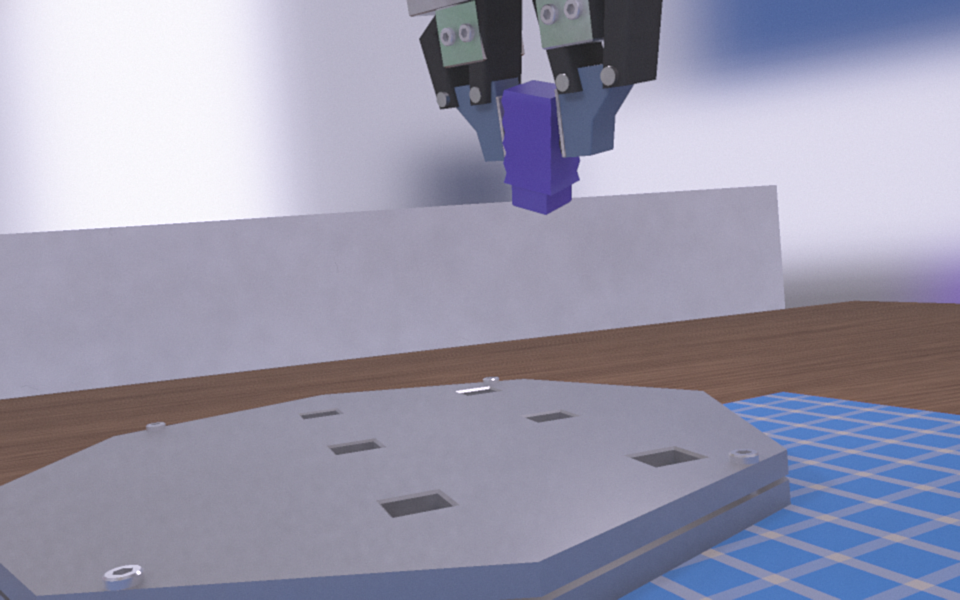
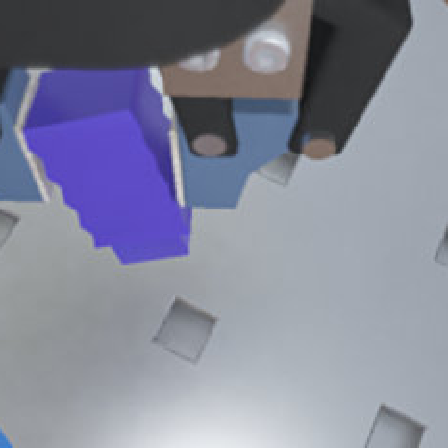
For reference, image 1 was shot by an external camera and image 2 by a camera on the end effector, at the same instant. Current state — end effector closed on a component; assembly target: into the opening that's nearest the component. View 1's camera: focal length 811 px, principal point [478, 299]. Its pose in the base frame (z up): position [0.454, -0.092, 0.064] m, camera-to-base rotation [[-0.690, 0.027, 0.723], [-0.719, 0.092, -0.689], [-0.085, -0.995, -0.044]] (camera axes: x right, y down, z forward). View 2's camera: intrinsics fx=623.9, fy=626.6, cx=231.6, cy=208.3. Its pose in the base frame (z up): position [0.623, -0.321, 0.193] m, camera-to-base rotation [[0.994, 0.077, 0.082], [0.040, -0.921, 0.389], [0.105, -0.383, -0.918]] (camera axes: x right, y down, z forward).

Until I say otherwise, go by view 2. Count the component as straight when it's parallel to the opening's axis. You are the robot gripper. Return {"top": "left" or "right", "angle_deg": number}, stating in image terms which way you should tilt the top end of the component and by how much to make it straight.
{"top": "right", "angle_deg": 19.6}

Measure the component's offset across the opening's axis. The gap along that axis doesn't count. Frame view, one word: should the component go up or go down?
down

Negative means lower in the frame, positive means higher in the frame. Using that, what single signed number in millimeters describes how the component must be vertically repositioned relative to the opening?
-4.4 mm

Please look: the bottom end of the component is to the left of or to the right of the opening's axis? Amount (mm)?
7.4 mm left

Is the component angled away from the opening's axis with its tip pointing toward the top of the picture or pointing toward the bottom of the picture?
down

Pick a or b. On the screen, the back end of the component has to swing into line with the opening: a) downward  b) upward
a

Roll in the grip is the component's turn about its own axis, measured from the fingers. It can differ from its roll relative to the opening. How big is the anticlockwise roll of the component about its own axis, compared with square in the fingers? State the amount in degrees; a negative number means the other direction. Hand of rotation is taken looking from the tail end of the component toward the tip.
2.3

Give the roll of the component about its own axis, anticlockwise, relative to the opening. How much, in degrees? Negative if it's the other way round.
27.5

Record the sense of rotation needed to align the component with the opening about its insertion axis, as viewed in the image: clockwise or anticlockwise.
clockwise

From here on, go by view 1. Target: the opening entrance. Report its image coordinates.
[549, 415]

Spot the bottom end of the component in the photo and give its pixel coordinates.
[541, 204]

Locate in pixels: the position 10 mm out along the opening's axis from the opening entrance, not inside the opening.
[547, 384]

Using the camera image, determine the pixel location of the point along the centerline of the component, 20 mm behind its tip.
[541, 140]

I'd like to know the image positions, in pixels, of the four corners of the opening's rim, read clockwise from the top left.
[522, 415], [559, 409], [578, 415], [539, 422]

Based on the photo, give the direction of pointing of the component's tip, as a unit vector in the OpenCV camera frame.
[0.04, 0.87, 0.49]

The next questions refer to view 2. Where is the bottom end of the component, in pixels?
[159, 233]

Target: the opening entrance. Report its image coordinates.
[184, 329]

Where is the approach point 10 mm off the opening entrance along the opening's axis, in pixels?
[186, 322]

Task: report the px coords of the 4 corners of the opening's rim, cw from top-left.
[175, 298], [216, 319], [194, 361], [153, 339]

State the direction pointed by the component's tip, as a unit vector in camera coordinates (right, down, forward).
[0.24, 0.63, 0.74]

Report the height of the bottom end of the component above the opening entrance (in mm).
66.8

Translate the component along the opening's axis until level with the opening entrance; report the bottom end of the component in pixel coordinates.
[159, 314]

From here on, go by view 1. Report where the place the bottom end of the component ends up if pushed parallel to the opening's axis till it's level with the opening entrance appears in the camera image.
[559, 420]

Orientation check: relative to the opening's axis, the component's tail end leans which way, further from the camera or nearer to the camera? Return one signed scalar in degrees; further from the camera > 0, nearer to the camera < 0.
-26.5

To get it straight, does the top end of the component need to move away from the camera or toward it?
Away
